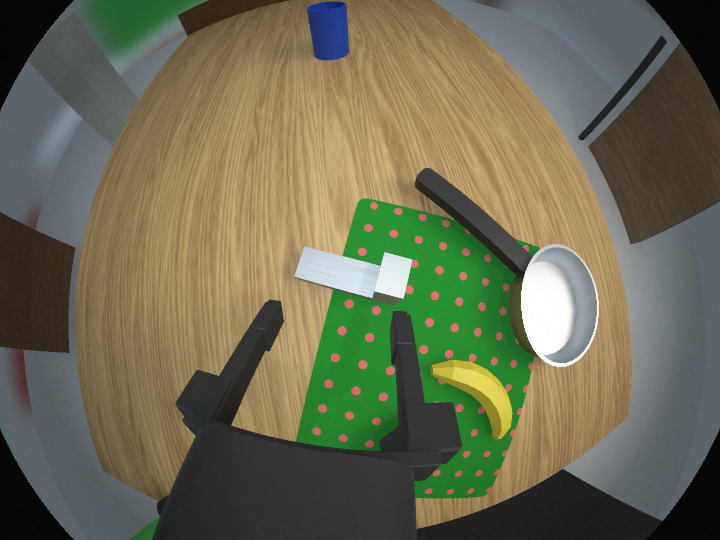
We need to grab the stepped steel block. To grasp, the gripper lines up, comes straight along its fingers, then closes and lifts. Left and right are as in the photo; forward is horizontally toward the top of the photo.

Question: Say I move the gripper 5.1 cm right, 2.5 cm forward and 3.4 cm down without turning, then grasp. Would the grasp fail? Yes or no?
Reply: No

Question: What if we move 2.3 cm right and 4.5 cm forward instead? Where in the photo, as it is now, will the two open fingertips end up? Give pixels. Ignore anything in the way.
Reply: (321, 242) and (424, 249)

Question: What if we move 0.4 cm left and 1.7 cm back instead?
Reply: (276, 339) and (384, 350)

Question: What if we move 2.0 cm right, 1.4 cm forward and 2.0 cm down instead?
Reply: (320, 293) and (415, 301)

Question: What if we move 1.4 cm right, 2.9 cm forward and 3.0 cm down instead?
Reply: (315, 275) and (404, 282)
